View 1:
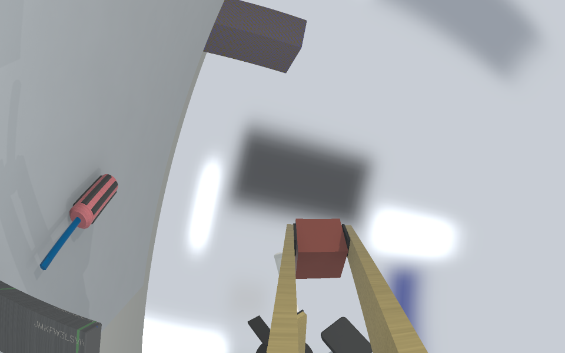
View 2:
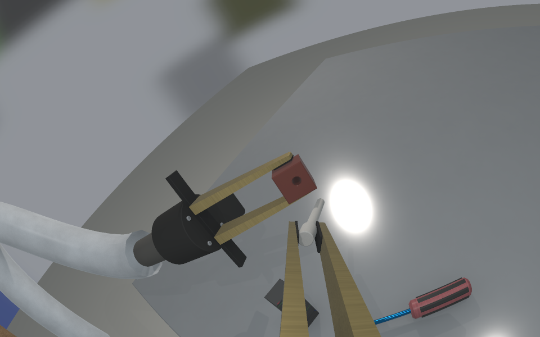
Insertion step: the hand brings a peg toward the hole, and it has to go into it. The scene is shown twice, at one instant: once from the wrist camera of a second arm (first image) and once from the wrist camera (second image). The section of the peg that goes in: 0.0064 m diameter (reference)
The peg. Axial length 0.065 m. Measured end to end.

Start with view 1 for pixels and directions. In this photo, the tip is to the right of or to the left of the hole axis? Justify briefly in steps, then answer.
Tip at (278, 255), hole at (316, 259)
Gap along the axis ≈ 5.2 mm
Pushed straight in, it lands at (279, 250)
Its miss has a component of 38.5 px left
Scale that way ≈ 1.59 px/mm
Offset = 38.5 / 1.59 = 24.2 mm
Answer: left
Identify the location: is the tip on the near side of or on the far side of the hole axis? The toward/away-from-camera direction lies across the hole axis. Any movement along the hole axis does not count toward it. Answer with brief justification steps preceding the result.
View 1: tip at (278, 255), hole at (316, 259)
View 2: tip at (320, 202), hole at (296, 181)
Let g be the gap along the axis, d the offset away from view 1's camera, and s the offset to the right in view 1
s ≈ -24.1 mm
In view 1 it looks 1.8 mm out along the axis: 0.65 g - 0.75 d - 0.08 s = 1.8
In view 2 it looks 15.3 mm across the axis (right is positive): 0.88 d - 0.47 s = 15.3
Solving: g = 5.0 mm, d = 4.5 mm
Answer: far side
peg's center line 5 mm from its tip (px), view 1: (280, 261)
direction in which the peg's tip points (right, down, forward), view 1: [-0.18, -0.92, -0.35]
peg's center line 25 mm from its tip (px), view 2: (315, 213)
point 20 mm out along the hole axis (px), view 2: (298, 190)
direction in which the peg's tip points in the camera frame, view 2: [0.31, -0.21, 0.93]
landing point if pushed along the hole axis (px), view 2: (319, 199)
